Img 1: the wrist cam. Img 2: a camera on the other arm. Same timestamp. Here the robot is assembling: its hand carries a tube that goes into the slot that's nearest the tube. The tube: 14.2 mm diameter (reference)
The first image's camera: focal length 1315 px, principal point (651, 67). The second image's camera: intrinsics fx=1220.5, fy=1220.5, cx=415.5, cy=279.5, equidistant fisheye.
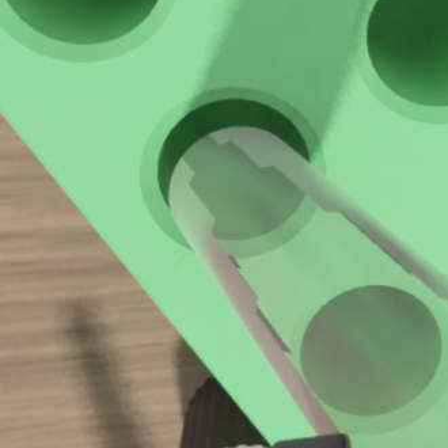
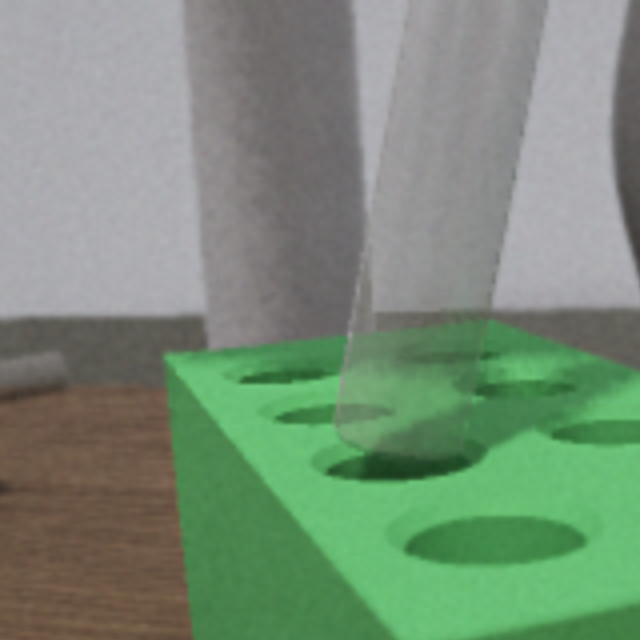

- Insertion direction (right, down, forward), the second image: [0.05, 0.99, 0.13]
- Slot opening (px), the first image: (234, 174)
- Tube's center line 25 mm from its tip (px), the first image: (291, 249)
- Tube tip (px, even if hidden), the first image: (236, 189)
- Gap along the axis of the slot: 0.16 cm
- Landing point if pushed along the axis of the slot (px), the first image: (236, 185)
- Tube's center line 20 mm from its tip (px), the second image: (430, 263)
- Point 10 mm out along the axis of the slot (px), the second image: (393, 366)

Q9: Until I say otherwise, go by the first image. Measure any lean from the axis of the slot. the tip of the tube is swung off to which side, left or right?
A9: left

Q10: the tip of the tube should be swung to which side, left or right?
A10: right
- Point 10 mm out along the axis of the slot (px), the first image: (231, 200)

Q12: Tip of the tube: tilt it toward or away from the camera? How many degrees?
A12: Toward, 4°

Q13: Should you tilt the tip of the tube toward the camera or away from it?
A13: toward
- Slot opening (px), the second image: (398, 455)
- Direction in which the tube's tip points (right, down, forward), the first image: [-0.48, -0.14, 0.87]
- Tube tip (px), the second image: (396, 444)

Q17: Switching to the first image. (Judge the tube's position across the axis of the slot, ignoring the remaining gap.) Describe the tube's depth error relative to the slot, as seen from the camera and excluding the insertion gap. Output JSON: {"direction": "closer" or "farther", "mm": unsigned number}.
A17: {"direction": "farther", "mm": 1.2}

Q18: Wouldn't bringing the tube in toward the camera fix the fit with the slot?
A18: Yes
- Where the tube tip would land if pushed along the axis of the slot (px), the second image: (397, 459)
